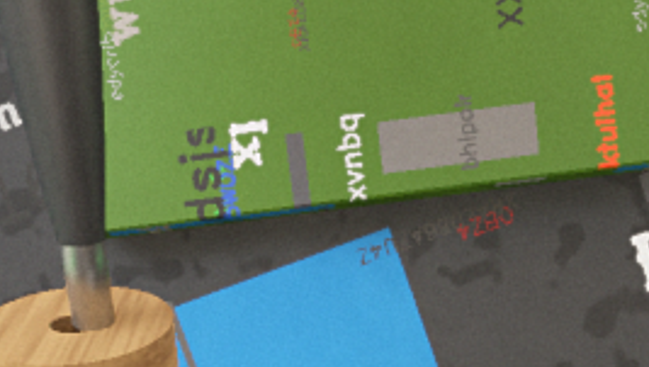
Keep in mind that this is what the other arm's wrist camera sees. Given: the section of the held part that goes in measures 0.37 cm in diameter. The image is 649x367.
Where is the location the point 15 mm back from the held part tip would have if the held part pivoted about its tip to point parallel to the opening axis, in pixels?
(68,147)
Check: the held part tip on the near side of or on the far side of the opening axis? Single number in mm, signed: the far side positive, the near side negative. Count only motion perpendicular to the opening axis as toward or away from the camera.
-0.9
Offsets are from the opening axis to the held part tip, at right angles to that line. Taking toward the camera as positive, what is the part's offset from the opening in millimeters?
0.9 mm
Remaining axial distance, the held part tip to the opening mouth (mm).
0.2 mm
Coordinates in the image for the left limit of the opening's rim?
(50,325)
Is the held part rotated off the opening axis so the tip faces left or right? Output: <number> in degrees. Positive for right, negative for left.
0
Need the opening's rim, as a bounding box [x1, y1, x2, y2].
[50, 313, 100, 332]
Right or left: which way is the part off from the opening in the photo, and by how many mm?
Right, 1.6 mm
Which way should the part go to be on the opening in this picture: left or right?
left
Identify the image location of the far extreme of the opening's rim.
(74,313)
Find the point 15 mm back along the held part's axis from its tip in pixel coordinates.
(68,147)
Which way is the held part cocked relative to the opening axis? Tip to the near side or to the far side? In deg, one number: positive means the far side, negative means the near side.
0
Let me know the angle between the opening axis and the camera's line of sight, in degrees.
67
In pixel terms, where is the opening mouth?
(75,322)
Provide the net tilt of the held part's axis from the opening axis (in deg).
0
